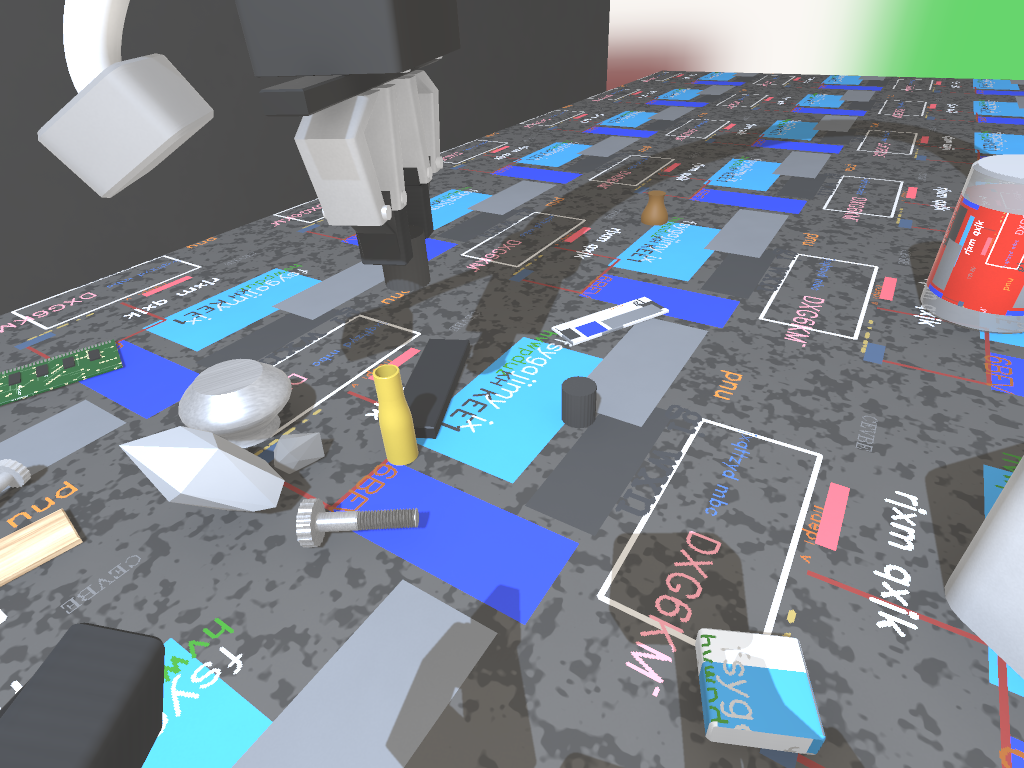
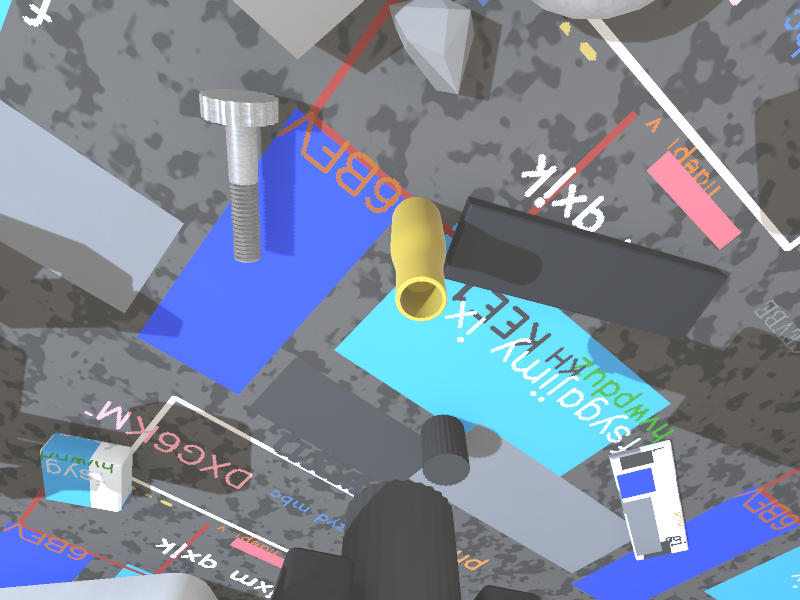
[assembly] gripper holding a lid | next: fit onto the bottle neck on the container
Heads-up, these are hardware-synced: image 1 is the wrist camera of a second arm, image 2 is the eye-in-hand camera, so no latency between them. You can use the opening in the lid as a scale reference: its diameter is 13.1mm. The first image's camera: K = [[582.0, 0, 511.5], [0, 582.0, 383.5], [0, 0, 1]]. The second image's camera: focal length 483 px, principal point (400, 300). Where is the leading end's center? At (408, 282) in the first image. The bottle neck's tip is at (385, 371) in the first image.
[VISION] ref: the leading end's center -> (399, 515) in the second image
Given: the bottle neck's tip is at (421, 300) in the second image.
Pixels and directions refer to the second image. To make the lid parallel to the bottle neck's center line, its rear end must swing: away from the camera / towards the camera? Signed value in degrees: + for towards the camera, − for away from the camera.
0
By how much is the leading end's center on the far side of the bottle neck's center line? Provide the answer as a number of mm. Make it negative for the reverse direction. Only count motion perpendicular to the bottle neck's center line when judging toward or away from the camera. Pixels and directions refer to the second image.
15.7
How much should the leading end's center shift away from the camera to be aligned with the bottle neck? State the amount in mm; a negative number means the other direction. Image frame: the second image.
-15.7
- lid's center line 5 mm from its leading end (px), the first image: (406, 270)
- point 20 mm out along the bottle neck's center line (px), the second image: (424, 354)
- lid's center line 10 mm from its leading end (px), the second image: (399, 576)
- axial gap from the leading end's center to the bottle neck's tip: 42.6 mm
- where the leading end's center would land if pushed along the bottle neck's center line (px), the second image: (400, 357)
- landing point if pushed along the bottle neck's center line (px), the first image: (422, 372)
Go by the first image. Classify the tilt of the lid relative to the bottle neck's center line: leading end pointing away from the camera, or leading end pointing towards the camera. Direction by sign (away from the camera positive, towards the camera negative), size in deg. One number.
0
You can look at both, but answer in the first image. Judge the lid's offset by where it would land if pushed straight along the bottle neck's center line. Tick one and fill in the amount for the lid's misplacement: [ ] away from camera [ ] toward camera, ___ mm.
Toward camera, 6.2 mm
